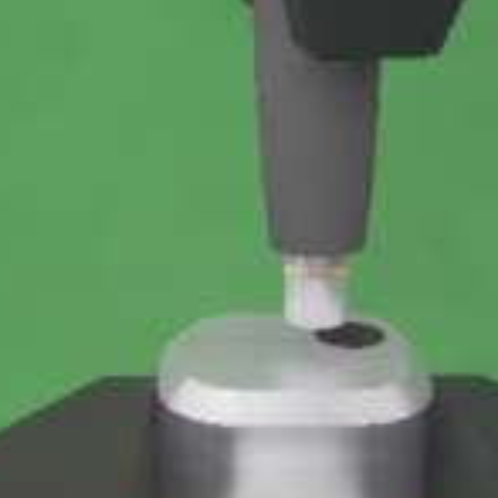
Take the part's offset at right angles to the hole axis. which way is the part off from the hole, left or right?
left
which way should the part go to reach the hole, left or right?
right
